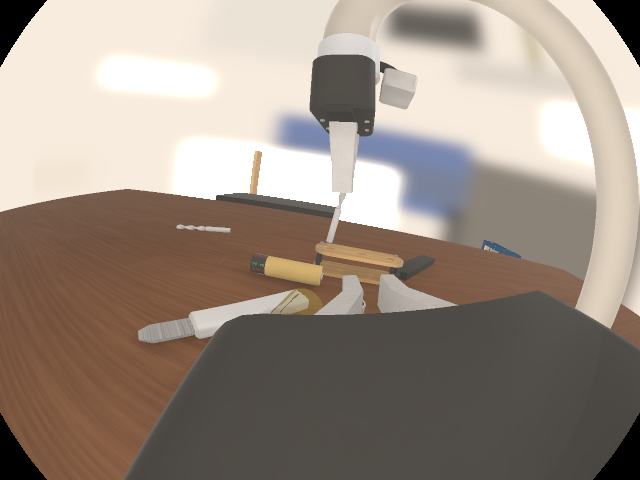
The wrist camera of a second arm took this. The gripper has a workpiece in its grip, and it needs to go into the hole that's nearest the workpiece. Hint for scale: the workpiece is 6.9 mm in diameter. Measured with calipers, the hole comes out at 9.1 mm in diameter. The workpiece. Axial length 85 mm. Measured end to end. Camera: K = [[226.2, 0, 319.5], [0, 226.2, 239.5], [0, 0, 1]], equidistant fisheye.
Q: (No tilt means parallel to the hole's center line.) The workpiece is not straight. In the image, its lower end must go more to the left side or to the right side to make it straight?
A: right
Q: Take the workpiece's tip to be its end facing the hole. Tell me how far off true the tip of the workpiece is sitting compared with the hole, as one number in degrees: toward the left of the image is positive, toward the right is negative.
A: 6°
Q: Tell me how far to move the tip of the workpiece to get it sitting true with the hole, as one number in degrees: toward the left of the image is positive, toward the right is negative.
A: -6°
